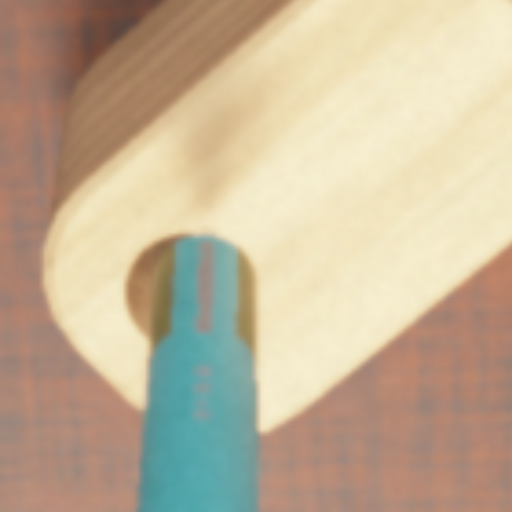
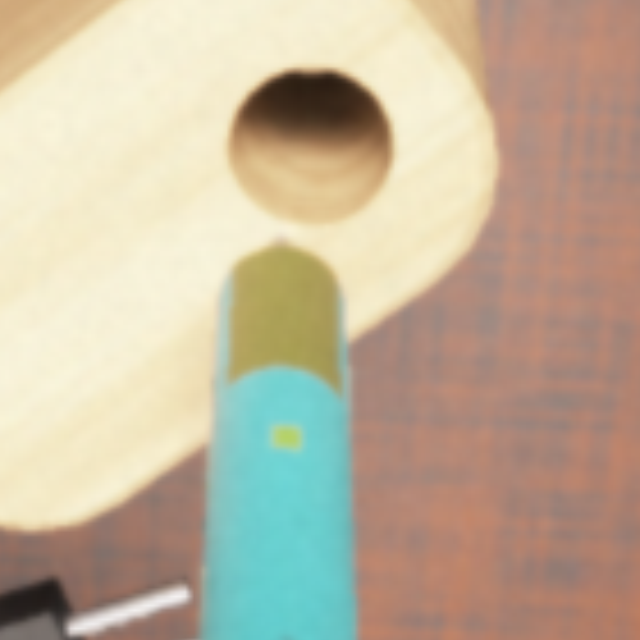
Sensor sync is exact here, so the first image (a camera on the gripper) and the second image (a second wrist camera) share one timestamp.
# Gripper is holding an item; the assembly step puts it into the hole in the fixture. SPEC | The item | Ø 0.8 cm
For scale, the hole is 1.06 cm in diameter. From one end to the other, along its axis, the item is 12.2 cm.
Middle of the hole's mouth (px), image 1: [189, 293]
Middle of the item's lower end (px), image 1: [206, 232]
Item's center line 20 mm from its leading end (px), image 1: [203, 330]
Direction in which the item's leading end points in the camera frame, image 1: [0.01, -0.49, 0.87]
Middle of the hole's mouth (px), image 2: [311, 146]
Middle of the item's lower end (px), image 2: [281, 236]
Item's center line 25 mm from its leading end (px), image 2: [279, 406]
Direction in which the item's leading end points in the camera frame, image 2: [0.00, -0.52, 0.85]
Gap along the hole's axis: 1 mm
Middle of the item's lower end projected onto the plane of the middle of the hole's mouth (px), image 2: [281, 230]
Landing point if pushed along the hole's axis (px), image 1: [206, 227]
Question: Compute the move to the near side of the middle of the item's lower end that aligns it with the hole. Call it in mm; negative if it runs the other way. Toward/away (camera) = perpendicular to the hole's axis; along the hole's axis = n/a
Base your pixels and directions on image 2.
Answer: 6
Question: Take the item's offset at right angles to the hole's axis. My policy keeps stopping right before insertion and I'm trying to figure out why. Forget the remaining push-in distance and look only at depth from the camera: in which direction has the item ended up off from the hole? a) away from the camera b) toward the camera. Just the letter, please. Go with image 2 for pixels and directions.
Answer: a
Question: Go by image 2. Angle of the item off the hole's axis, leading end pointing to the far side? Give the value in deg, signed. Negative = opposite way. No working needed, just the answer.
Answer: -1
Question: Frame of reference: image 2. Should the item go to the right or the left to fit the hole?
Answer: It should go to the right.
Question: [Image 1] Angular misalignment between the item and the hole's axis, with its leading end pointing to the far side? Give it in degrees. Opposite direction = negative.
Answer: 1
